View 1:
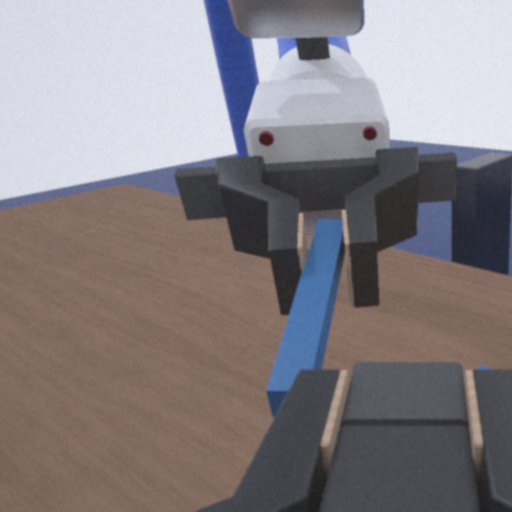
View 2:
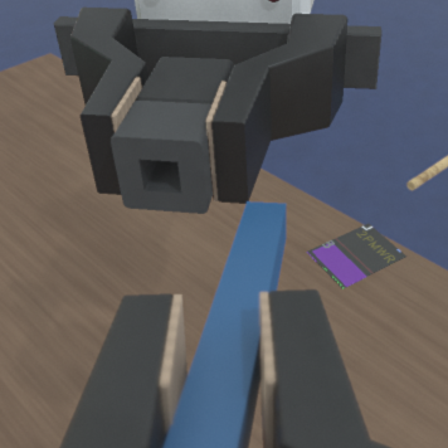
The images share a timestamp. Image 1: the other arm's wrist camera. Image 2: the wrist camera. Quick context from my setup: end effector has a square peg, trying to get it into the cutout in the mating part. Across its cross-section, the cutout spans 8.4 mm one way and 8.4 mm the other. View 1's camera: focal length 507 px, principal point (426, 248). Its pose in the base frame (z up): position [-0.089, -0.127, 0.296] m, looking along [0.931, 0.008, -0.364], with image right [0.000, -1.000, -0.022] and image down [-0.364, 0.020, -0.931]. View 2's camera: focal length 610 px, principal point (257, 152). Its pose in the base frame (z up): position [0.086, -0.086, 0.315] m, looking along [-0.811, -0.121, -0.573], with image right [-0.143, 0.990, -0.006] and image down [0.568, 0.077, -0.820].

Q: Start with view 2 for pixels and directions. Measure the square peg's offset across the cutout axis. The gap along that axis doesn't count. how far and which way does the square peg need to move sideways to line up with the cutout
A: 23.8 mm left
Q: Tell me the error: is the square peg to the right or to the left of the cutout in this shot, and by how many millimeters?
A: To the right, 23.8 millimeters
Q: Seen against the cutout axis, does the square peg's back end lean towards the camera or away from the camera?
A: Towards
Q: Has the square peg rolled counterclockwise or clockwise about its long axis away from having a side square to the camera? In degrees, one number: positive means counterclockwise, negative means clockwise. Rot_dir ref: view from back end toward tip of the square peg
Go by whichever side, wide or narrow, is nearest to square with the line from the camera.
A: 13
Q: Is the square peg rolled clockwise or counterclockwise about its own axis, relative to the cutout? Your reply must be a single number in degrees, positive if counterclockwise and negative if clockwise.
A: 1
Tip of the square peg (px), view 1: (289, 404)
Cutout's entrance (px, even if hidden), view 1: (408, 407)
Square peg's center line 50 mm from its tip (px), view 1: (326, 256)
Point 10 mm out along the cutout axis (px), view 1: (410, 374)
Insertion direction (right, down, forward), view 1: [0.00, 0.36, -0.93]
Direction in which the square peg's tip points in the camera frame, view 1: [0.02, 0.57, -0.82]
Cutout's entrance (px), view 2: (160, 176)
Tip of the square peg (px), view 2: (266, 220)
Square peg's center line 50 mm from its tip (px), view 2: (220, 400)
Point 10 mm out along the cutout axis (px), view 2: (146, 206)
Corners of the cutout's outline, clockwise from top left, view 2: (138, 159), (177, 161), (181, 193), (144, 190)
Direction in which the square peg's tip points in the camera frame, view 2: [0.13, -0.36, 0.92]
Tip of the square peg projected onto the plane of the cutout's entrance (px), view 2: (270, 200)
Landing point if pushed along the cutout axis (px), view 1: (281, 426)
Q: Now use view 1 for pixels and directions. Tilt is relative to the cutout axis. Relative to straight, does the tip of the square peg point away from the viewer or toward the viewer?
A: away
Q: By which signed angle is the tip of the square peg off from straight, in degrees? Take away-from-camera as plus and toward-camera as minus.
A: +13°
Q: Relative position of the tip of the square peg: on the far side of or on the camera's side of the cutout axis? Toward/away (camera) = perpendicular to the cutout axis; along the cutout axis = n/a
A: Far side
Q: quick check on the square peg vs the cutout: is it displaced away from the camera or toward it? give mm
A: away from the camera, 9.8 mm
